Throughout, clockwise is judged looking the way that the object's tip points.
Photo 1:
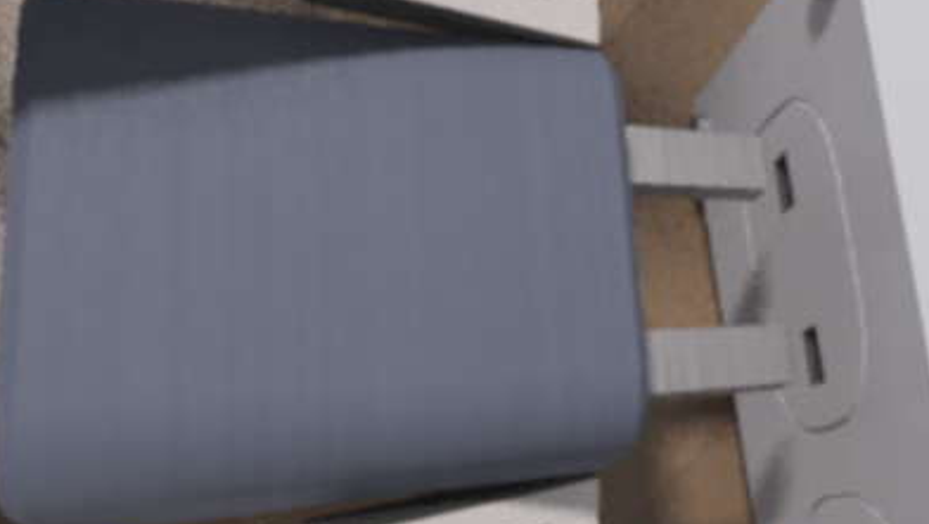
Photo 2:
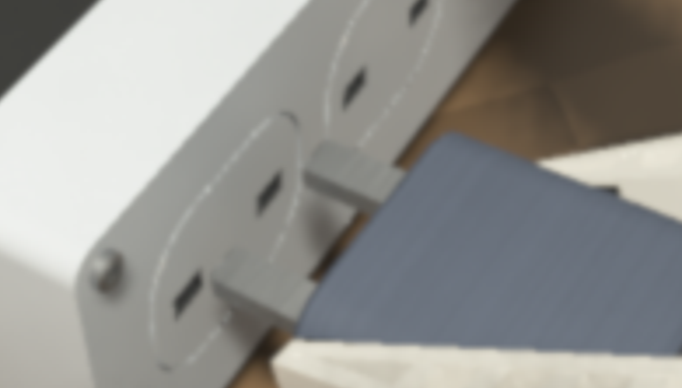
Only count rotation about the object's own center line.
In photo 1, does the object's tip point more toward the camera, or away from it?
Away
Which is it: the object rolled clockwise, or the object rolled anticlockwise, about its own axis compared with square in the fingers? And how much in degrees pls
Anticlockwise, 18°
